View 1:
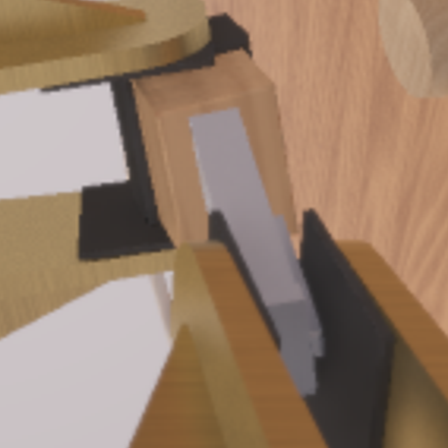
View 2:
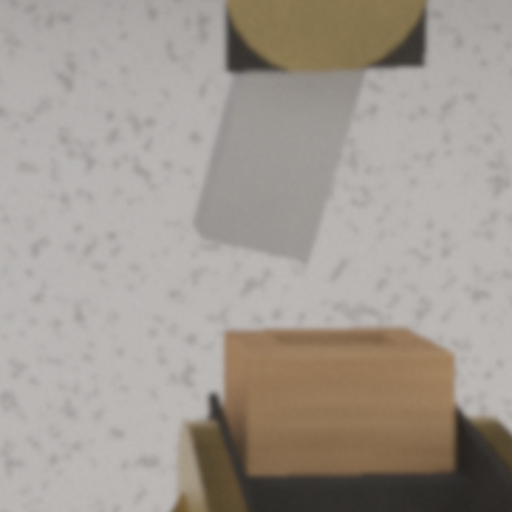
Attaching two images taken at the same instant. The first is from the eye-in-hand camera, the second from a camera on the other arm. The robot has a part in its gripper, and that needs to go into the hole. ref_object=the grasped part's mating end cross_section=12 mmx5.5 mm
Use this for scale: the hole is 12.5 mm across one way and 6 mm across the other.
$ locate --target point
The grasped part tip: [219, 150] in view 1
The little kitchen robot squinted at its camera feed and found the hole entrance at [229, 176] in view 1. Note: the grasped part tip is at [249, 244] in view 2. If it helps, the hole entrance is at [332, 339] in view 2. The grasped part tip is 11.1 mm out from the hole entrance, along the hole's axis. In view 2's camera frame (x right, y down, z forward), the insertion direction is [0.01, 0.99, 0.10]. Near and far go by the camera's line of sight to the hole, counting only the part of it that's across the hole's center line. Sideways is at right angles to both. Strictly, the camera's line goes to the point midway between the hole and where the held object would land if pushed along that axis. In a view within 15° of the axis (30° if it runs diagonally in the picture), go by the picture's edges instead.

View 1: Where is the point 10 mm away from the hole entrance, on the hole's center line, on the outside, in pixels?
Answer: [256, 213]
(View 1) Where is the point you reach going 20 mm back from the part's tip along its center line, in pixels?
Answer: [257, 277]
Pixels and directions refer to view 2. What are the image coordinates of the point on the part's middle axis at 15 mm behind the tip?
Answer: [287, 108]
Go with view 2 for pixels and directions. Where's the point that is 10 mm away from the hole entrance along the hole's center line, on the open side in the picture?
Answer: [333, 250]
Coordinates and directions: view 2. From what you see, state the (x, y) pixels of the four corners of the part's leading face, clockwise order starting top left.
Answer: [191, 226], [296, 249], [308, 263], [199, 239]
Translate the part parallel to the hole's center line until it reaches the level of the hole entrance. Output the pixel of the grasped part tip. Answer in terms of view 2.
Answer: [248, 346]
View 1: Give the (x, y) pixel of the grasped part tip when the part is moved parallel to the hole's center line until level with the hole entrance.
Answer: [191, 112]
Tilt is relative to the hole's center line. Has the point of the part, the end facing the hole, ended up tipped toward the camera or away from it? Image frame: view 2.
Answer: Away from it
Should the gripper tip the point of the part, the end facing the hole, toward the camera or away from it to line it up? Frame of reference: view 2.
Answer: Toward the camera
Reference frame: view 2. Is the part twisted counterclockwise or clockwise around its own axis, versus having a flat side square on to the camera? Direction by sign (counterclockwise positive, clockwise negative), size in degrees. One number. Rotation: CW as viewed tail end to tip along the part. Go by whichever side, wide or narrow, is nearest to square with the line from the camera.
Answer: 15
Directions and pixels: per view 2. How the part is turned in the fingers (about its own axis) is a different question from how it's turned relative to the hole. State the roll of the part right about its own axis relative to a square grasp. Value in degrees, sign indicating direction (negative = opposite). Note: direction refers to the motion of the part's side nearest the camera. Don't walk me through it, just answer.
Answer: 14
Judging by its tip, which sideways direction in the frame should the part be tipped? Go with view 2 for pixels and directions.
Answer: Right
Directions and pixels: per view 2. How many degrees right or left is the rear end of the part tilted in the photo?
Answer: 15° right.
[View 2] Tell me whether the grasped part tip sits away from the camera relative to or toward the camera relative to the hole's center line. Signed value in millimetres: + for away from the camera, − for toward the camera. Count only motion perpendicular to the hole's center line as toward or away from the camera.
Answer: -5.4
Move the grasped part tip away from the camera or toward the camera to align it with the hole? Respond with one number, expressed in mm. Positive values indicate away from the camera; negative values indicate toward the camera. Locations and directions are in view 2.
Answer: 5.4
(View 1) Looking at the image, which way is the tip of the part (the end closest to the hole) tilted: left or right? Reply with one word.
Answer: right
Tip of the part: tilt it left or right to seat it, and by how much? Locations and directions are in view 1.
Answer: Left by 13°
